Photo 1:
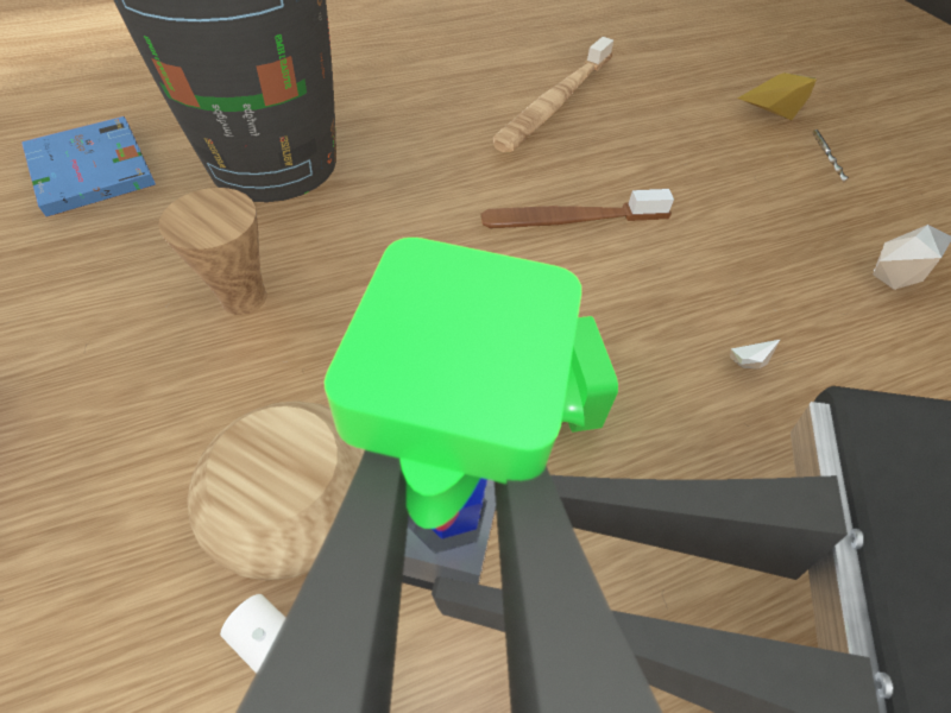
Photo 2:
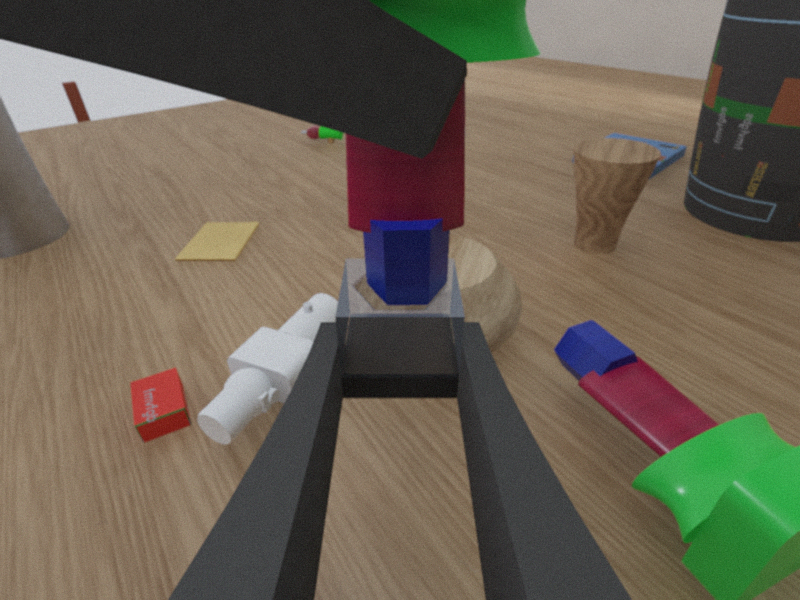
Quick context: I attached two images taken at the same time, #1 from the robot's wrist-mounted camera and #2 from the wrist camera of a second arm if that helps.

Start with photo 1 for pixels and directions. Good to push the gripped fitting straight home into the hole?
No. Move the gripped fitting 1.1 mm left and 1.4 mm to the near side. Then push it straight in.

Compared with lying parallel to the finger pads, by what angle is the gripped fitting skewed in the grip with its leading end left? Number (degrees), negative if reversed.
1
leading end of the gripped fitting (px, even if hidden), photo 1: [450, 506]
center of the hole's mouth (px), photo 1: [446, 511]
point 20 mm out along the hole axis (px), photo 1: [447, 479]
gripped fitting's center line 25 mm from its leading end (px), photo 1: [453, 466]
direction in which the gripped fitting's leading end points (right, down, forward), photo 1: [-0.06, 0.59, 0.80]
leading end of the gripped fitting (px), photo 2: [407, 285]
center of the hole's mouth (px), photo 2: [399, 284]
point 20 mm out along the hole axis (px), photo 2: [399, 206]
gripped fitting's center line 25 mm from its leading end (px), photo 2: [405, 184]
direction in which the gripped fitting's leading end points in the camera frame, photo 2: [0.02, 0.81, 0.59]
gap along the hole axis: 0.4 mm
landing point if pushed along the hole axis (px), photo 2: [407, 286]
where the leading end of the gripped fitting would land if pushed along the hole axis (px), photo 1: [450, 506]

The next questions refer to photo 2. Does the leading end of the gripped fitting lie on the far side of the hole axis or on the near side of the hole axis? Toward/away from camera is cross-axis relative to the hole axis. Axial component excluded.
near side

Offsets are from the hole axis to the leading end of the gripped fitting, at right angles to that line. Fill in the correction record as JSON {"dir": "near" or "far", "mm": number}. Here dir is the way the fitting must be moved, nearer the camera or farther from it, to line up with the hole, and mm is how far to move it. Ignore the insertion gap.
{"dir": "far", "mm": 0.7}
